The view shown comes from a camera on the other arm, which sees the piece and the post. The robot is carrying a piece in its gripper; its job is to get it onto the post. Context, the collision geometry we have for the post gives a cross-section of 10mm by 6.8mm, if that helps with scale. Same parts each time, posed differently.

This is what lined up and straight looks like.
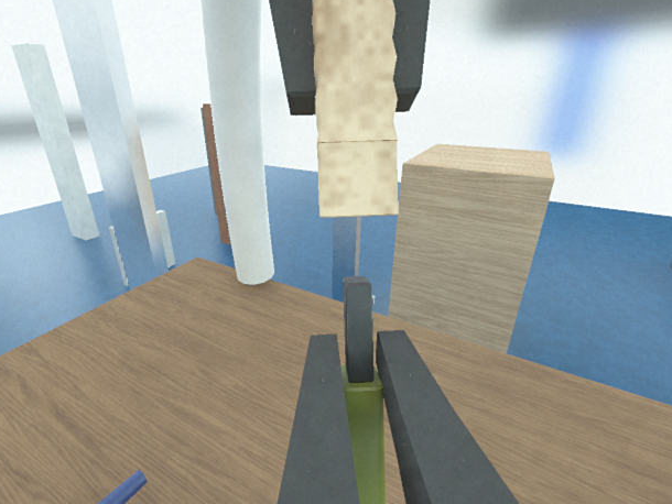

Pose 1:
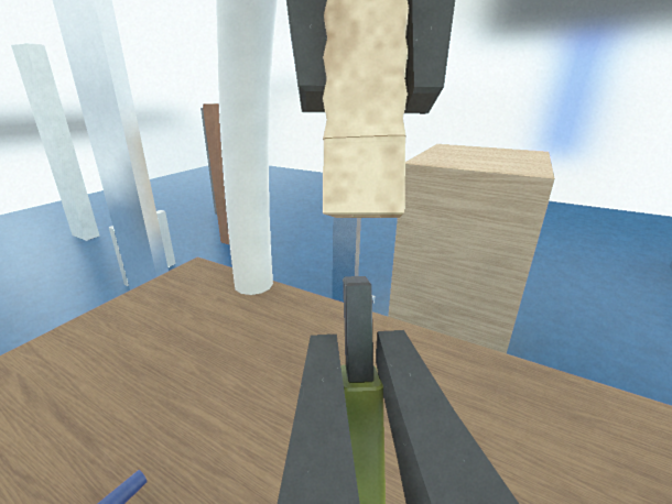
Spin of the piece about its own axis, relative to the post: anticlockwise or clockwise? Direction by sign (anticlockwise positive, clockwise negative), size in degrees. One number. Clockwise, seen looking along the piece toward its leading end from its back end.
-11
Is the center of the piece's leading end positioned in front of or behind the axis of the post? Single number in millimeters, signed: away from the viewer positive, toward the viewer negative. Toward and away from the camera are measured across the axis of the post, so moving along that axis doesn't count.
-2.9
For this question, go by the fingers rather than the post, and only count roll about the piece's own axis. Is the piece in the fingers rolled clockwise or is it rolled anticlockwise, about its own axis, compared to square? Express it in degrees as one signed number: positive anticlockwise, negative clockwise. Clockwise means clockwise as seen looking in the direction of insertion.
-11

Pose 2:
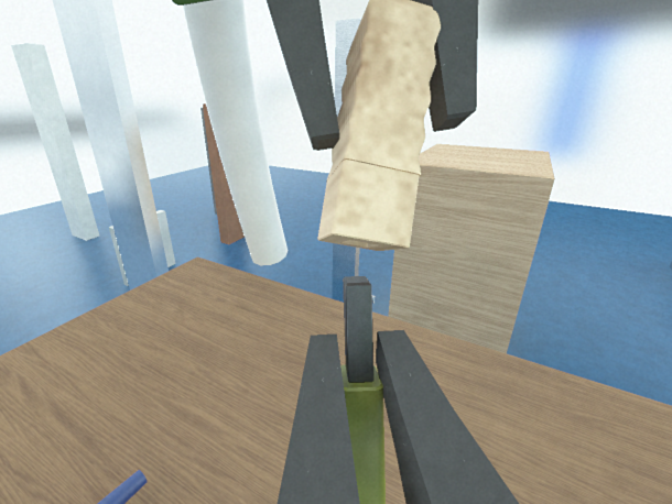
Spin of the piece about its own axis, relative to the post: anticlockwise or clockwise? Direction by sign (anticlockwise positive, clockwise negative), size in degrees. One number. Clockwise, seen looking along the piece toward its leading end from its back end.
9
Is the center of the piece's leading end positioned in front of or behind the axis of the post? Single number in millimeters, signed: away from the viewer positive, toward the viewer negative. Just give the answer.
-4.1
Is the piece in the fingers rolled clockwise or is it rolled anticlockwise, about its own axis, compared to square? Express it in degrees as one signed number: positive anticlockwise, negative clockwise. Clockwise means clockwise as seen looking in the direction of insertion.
12

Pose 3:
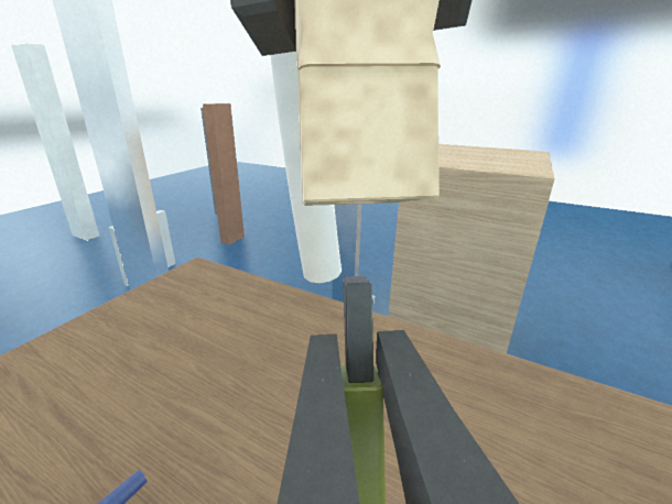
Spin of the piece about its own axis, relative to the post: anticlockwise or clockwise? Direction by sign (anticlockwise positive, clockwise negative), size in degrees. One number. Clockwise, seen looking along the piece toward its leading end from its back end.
4
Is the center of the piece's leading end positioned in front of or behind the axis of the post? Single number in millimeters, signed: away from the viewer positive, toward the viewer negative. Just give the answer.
-34.4

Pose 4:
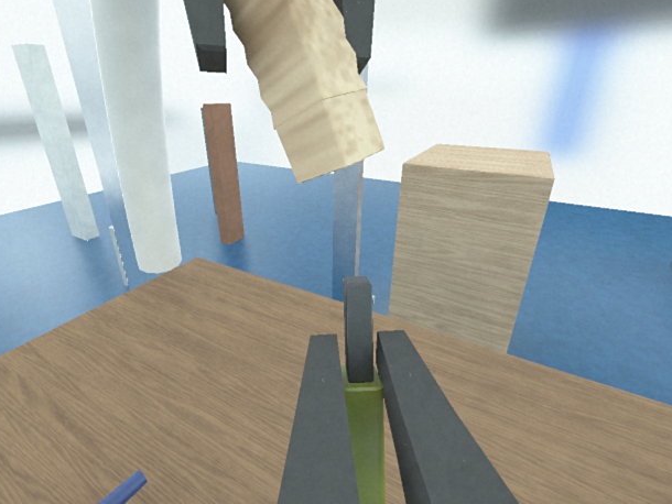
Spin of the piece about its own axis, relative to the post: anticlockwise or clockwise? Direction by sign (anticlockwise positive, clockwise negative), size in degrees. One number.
43
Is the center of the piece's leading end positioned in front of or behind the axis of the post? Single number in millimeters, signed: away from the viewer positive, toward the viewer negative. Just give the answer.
11.0
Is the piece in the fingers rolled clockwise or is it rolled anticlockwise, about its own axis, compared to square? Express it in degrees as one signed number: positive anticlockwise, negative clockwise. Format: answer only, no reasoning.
28

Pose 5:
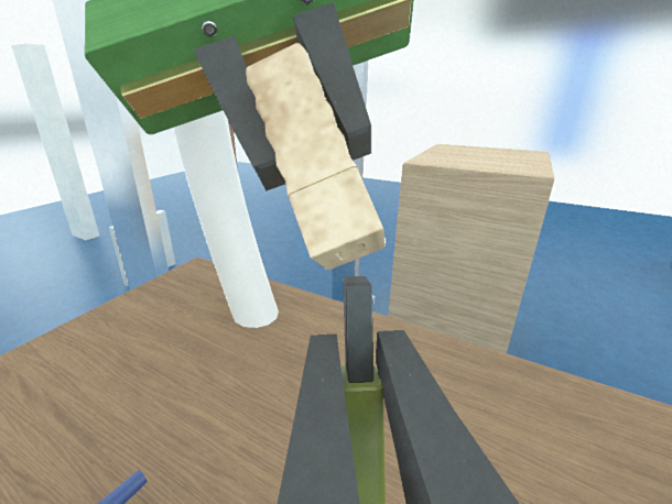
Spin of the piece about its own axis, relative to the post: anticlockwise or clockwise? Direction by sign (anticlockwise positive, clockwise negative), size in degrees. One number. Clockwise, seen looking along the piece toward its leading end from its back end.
-9
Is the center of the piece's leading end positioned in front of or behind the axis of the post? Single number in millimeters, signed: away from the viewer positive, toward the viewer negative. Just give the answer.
-1.3
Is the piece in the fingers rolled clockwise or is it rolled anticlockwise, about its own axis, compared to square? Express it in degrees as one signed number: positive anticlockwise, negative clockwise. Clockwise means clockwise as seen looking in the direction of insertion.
-9

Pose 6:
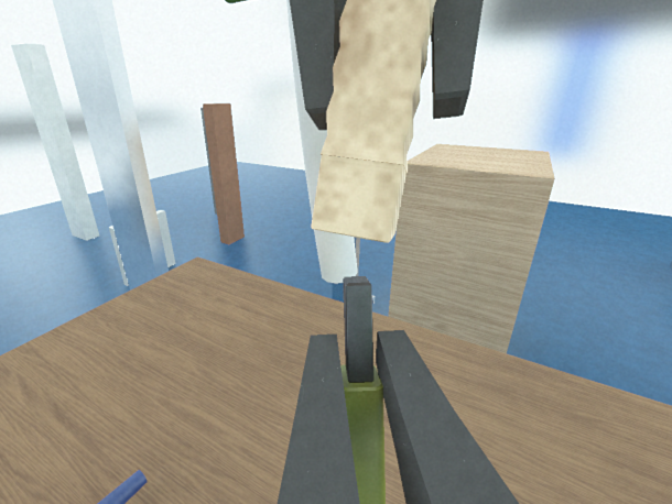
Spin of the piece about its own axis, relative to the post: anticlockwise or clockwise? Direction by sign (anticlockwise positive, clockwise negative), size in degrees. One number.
-16
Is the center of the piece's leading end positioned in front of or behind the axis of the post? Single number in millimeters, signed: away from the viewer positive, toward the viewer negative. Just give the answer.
-3.1
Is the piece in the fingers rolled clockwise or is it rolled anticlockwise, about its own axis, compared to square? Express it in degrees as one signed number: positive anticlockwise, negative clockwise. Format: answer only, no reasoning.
0

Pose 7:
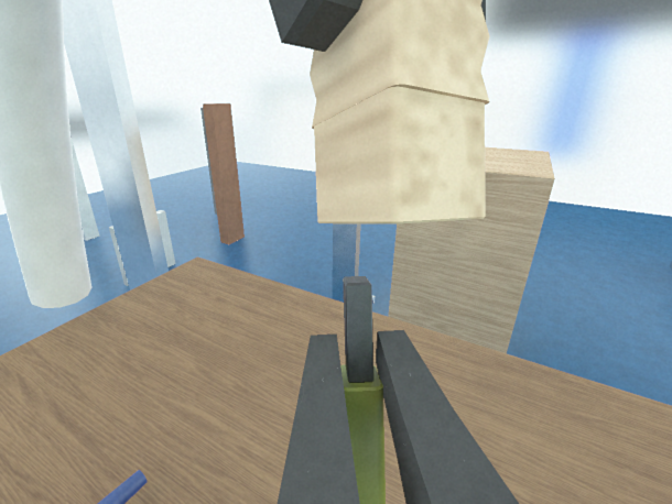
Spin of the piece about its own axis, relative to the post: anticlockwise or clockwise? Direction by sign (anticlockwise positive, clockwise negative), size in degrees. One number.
29
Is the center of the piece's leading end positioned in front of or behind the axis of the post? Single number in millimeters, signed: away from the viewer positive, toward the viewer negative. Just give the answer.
-32.6
